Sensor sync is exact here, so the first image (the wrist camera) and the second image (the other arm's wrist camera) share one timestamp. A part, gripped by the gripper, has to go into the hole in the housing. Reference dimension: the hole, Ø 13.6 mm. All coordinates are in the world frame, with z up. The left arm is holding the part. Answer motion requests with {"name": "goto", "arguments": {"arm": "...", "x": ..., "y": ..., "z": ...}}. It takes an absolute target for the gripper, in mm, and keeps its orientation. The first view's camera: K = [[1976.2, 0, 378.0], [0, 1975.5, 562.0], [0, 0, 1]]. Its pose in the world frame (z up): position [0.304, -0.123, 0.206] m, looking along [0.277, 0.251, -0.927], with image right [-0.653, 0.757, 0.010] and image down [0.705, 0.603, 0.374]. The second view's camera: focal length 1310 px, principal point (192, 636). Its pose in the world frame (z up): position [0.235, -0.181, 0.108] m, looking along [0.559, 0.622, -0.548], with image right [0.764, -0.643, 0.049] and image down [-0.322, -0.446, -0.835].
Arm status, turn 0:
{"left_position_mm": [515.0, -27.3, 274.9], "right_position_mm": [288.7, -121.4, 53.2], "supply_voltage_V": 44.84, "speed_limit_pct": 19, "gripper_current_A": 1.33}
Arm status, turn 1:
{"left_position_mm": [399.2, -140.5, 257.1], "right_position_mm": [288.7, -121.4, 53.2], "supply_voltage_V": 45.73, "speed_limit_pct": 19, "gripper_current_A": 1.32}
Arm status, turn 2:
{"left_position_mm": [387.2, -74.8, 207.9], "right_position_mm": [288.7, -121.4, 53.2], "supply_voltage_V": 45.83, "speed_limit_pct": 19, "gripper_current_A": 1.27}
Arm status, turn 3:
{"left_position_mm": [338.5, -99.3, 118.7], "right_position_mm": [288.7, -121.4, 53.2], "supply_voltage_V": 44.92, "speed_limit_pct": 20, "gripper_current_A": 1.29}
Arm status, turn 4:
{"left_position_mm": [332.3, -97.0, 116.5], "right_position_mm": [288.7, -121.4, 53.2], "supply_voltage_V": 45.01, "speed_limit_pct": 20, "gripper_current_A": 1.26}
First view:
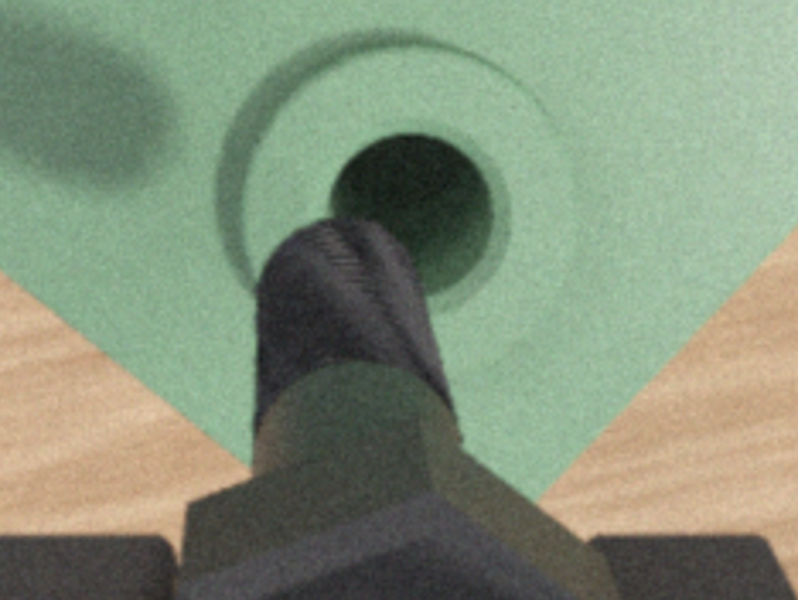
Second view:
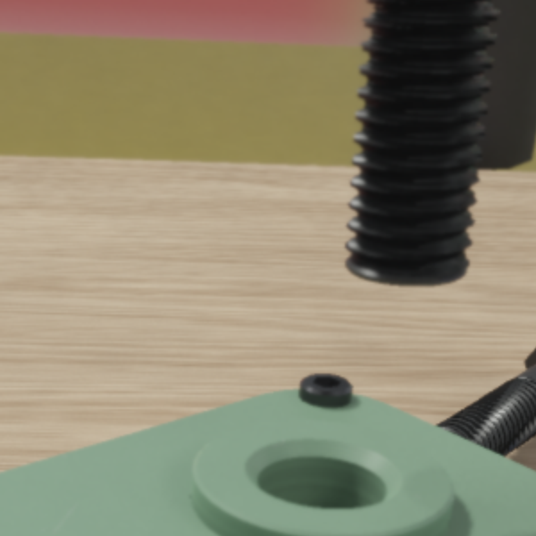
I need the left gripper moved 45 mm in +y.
{"name": "goto", "arguments": {"arm": "left", "x": 332.3, "y": -52.0, "z": 116.5}}

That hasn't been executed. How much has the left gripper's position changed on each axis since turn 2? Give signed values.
[-54.9, -22.2, -91.4]

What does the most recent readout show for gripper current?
1.26 A

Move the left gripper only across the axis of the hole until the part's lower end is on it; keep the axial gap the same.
{"name": "goto", "arguments": {"arm": "left", "x": 328.1, "y": -93.3, "z": 116.5}}
